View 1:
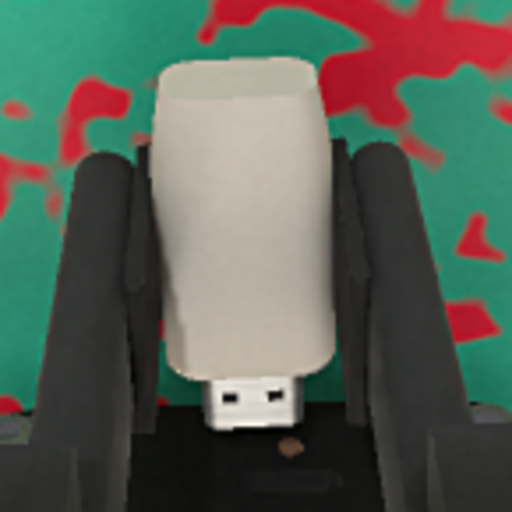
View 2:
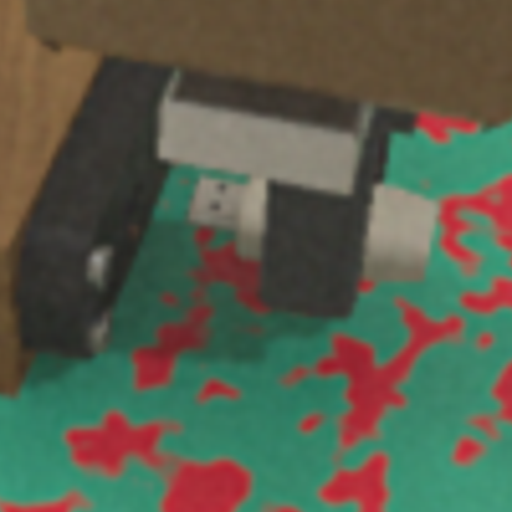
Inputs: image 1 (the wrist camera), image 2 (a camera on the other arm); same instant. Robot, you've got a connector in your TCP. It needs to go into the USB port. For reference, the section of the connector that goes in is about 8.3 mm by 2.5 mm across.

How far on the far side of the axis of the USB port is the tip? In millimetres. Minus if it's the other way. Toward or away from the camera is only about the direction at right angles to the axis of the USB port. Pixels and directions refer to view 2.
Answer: 1.8
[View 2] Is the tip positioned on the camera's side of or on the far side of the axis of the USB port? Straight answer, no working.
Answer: Far side
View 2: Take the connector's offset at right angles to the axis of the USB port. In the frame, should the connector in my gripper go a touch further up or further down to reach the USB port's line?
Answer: down
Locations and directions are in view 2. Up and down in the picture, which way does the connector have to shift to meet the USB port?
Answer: Down
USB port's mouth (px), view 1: (290, 482)
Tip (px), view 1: (254, 418)
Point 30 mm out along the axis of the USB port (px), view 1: (284, 177)
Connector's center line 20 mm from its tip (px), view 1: (244, 212)
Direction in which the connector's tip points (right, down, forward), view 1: [0.02, 0.87, 0.50]
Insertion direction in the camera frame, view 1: [0.01, 0.87, 0.49]
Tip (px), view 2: (193, 200)
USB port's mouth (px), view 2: (131, 206)
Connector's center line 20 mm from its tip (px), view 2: (344, 227)
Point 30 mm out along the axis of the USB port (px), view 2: (359, 250)
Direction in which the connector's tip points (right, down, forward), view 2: [-0.98, -0.19, 0.08]
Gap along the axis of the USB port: 7.5 mm
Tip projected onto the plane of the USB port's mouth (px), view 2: (137, 189)
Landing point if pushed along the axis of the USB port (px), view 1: (256, 487)
